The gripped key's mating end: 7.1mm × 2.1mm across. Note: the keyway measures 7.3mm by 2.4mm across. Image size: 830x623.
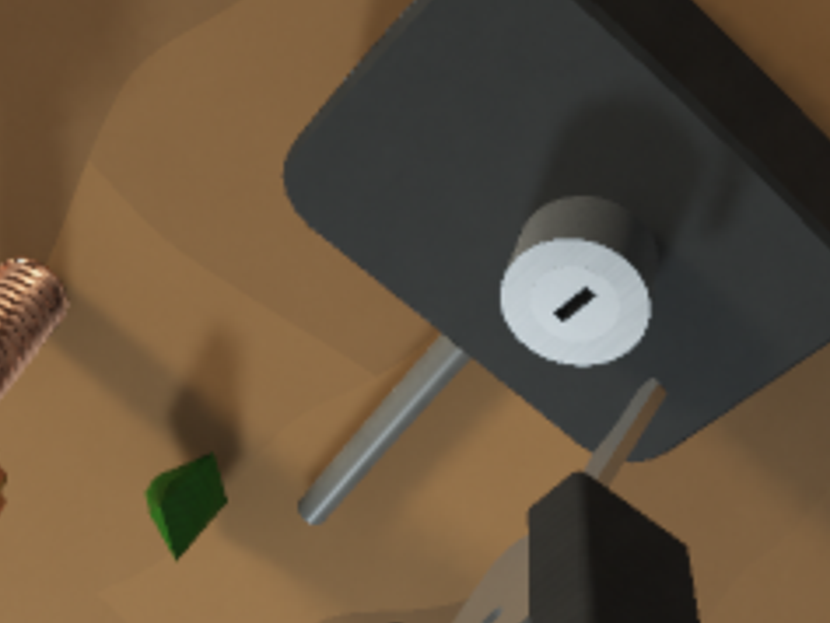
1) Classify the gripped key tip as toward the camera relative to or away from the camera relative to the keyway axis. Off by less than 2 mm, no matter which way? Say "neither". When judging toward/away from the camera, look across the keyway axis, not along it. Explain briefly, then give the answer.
Tip at [653, 385], keyway at [574, 304]
Gap along the axis ≈ 1.5 mm
Pushed straight in, it lands at [654, 379]
Its miss has a component of 55.5 px away from the camera
Scale that way ≈ 5.46 px/mm
Offset = 55.5 / 5.46 = 10.2 mm
So: away
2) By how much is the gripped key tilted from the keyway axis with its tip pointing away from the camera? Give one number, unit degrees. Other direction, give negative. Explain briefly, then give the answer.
If it were straight, the gripped key would be seen about 37° from end-on
It's seen about 43° from end-on
Its back end leans 43 - 37 = 6° away from the camera, so its tip points toward the camera
So: -6
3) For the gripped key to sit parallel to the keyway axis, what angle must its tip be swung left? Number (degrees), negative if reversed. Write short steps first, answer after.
Tip at [653, 385]
30 mm back along its center line: [570, 516]
If it were straight, that would be at [630, 522]
The difference has a component of 59.4 px left
At about 7.57 px/mm, that's 59.4 / 7.57 = 7.8 mm
Its back end leans asin(7.8 / 30) = 15° that way, so its tip points right
So: 15
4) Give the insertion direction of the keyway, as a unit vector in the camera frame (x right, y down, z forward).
[0.16, -0.70, 0.70]
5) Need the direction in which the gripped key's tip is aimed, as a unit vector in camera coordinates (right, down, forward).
[0.42, -0.67, 0.61]
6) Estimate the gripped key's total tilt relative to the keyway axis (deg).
16 degrees
